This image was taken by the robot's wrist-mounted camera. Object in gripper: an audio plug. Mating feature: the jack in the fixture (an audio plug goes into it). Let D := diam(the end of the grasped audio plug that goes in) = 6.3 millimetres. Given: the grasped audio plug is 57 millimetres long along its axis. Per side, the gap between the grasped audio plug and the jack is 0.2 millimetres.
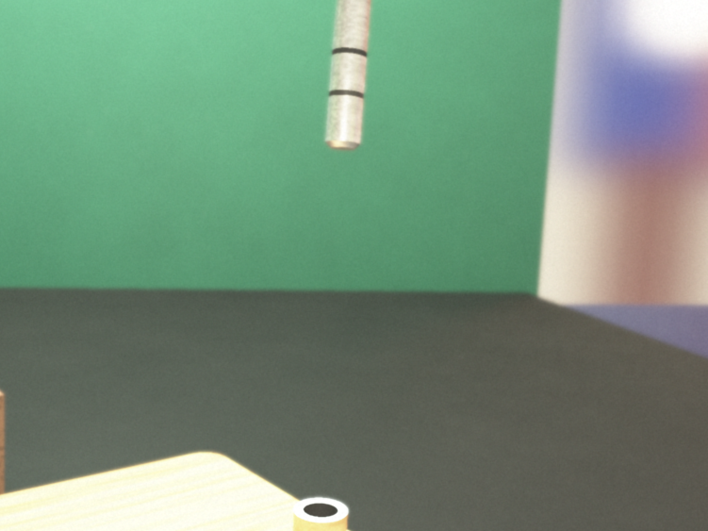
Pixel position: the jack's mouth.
(320, 510)
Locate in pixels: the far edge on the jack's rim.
(321, 502)
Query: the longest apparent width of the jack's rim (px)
36 px
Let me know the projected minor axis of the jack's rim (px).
15 px
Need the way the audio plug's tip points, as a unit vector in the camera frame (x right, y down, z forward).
[-0.07, 1.00, -0.01]
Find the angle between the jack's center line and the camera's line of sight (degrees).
66 degrees
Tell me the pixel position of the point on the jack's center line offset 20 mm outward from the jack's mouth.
(325, 406)
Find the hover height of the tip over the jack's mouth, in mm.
67.3 mm
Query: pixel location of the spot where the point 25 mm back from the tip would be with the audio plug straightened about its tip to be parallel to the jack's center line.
(349, 6)
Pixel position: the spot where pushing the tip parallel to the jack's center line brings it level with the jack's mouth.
(324, 504)
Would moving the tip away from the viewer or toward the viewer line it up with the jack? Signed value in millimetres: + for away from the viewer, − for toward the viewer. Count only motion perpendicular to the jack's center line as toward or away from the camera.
-2.5
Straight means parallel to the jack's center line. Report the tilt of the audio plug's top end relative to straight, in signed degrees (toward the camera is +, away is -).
-7°
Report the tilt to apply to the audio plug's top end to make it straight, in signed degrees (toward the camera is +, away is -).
+7°
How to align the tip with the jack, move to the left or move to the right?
left
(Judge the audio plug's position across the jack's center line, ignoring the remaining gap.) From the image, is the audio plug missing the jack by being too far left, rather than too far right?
No
